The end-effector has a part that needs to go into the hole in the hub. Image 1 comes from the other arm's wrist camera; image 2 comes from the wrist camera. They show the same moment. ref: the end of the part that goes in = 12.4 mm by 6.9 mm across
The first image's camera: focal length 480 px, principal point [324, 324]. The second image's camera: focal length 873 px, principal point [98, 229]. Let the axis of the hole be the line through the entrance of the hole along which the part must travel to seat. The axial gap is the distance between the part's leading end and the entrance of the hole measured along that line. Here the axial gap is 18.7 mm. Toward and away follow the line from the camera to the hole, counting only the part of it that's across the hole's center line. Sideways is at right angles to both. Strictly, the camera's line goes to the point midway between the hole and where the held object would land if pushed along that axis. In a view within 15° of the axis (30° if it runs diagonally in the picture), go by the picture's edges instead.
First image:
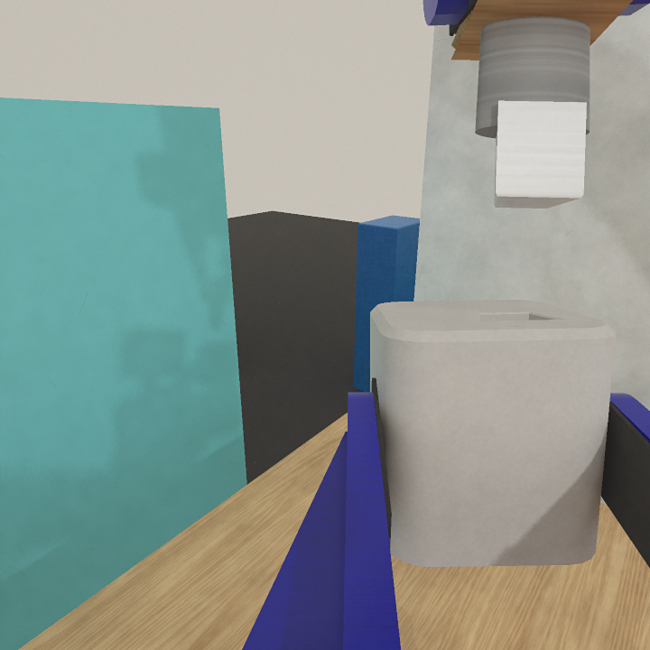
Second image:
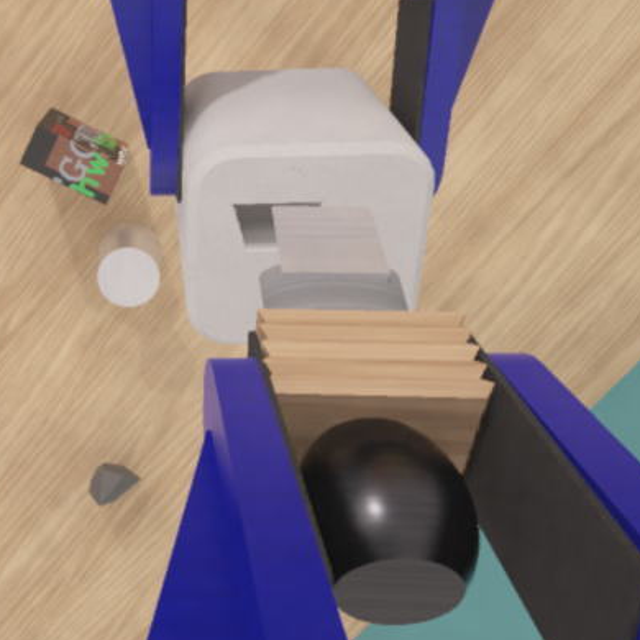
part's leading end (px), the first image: [529, 202]
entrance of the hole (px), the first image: [512, 316]
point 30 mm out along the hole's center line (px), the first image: [522, 135]
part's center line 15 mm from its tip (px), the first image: [532, 101]
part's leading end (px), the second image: [317, 226]
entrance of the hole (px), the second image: [276, 226]
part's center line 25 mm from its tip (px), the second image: [348, 366]
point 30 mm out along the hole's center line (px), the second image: [313, 336]
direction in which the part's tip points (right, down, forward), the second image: [0.07, -0.60, 0.80]
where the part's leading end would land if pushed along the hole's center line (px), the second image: [292, 170]
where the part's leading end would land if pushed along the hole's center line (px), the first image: [522, 326]
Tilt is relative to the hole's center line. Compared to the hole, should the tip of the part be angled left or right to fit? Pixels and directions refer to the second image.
Left.
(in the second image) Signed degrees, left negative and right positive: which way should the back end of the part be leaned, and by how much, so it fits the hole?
+6°
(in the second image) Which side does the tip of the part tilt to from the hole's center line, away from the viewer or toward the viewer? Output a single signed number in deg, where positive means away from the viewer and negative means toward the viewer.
-8
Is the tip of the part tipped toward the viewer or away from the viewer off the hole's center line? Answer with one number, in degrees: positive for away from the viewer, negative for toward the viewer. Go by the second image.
-8
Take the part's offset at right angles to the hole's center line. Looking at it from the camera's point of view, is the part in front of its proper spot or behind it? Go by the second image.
front
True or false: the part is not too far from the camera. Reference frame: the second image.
True
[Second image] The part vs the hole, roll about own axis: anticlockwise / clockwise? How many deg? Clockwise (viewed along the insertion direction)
1° clockwise
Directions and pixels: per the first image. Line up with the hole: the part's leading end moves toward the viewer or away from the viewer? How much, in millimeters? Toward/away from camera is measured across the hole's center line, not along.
9.5 mm away
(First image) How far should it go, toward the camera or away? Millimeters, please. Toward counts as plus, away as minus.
-9.5 mm
